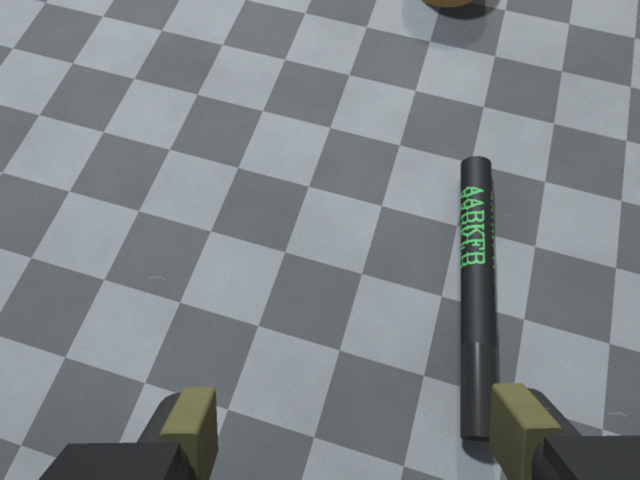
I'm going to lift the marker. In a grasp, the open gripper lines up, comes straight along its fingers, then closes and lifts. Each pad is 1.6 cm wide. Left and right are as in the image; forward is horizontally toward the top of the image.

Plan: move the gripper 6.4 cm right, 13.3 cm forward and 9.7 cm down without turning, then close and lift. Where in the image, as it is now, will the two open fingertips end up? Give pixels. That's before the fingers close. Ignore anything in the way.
(390, 180) and (527, 179)

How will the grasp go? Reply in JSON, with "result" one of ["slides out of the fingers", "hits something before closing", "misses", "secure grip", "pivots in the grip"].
{"result": "secure grip"}
